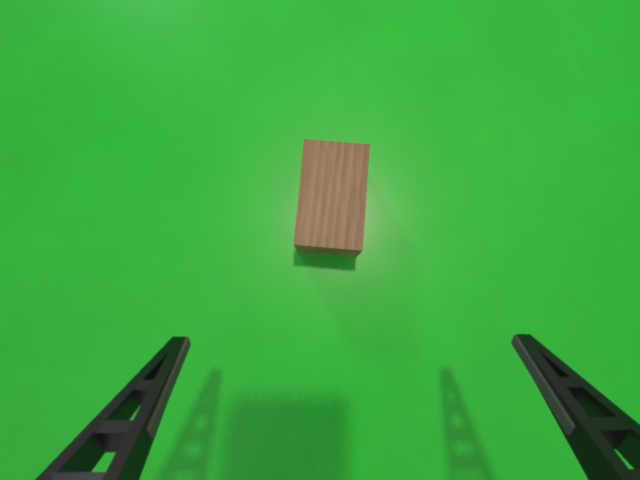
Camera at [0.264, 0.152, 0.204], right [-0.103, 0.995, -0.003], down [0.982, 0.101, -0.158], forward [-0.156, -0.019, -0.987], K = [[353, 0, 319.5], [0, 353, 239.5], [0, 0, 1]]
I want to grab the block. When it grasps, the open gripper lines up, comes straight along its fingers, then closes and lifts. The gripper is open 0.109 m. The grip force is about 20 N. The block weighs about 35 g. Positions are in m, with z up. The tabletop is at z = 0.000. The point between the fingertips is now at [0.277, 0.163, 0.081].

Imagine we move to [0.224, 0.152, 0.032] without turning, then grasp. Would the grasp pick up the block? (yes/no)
no

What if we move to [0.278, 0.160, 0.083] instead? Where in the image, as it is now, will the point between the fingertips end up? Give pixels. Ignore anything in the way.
[343, 342]

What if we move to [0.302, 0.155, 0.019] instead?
[320, 373]

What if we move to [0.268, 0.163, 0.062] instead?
[349, 310]

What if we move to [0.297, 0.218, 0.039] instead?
[462, 387]
